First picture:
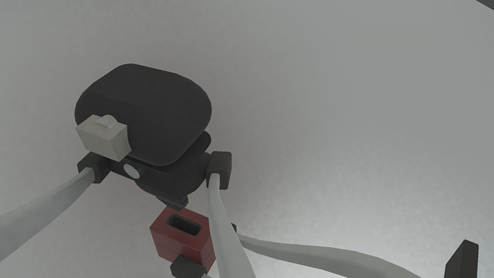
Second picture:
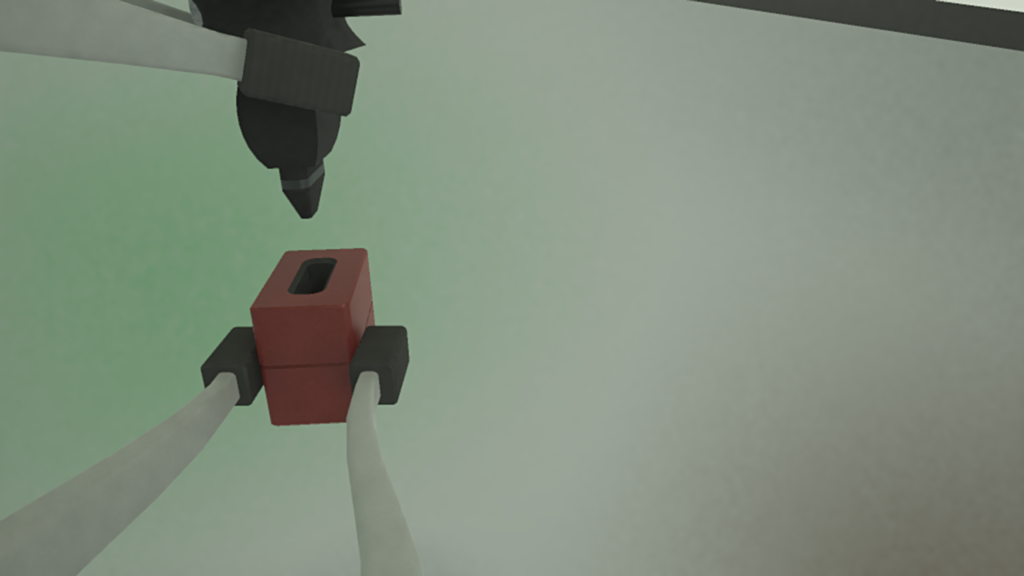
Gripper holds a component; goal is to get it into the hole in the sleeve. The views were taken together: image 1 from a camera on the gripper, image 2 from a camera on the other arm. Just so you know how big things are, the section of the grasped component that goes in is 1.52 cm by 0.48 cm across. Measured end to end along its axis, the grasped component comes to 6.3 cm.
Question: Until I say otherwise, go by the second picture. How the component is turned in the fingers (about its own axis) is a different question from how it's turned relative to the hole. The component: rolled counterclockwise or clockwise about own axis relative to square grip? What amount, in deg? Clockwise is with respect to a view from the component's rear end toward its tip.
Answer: clockwise, 23.3°
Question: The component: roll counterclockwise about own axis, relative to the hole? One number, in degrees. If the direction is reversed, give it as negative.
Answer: -1.3
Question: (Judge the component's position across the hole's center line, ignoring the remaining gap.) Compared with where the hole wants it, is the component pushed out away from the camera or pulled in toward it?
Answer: Pushed out
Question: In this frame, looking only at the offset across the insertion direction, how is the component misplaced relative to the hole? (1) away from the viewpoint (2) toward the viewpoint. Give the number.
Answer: 1
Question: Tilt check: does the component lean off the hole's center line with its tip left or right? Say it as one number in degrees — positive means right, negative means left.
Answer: 0.6
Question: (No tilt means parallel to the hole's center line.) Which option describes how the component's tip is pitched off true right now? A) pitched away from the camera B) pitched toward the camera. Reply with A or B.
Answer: B
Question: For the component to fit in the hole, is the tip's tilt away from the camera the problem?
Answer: No
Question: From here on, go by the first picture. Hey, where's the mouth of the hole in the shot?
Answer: [183, 224]
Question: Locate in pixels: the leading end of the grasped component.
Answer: [174, 207]
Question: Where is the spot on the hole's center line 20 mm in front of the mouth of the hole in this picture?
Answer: [177, 196]
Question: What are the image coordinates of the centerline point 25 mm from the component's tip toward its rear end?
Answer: [162, 167]
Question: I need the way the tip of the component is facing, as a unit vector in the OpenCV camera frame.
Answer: [0.05, 0.75, 0.66]
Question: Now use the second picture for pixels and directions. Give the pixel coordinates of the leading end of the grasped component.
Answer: [309, 214]
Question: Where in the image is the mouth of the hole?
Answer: [313, 275]
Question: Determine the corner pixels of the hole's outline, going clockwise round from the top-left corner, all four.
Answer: [308, 259], [334, 258], [319, 291], [290, 293]
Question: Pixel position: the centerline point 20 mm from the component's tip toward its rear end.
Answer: [292, 101]
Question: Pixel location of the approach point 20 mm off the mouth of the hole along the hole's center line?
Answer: [298, 168]
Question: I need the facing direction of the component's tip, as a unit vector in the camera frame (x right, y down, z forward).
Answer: [0.04, 0.93, 0.37]
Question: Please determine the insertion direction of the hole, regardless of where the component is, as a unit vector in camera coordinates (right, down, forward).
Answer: [0.01, 0.91, 0.41]
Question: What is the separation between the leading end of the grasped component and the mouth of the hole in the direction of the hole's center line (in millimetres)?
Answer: 10.7 mm
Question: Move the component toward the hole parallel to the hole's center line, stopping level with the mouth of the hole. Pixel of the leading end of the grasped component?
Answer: [317, 268]
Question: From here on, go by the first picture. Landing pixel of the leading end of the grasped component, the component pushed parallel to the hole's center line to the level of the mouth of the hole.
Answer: [178, 222]
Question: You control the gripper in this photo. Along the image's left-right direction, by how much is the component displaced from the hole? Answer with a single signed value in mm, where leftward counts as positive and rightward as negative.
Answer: +2.2 mm
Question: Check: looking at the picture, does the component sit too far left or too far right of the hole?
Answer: Too far left
